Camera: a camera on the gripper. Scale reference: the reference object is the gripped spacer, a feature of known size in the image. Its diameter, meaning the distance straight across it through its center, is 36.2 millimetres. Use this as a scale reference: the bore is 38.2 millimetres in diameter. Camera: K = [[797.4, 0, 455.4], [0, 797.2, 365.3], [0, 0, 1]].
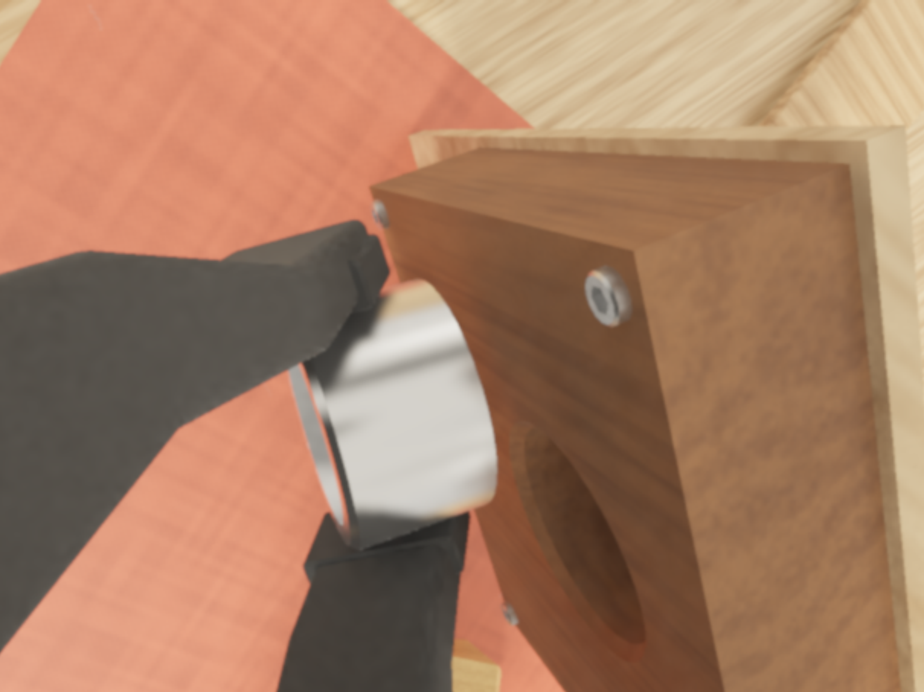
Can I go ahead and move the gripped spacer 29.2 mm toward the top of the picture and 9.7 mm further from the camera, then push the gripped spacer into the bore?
Not yet. That move goes the wrong way. Tilt the gripped spacer's rear end 5° toward the bottom of the picture and 4° further from the camera, pivoting on its leading end. Shift the gripped spacer 29.2 mm toward the bottom of the picture and 9.7 mm further from the camera. Then push it straight in.
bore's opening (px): (570, 539)
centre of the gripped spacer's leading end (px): (446, 392)
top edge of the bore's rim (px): (520, 433)
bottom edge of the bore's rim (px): (621, 649)
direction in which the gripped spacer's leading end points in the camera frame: [0.92, -0.28, 0.28]
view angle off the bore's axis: 74°
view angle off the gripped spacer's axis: 75°
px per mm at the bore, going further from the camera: 1.8

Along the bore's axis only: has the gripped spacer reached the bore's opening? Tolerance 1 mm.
no
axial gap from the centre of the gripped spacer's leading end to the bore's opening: 10.8 mm
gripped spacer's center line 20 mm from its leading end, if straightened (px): (325, 444)
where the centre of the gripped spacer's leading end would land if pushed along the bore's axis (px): (508, 366)
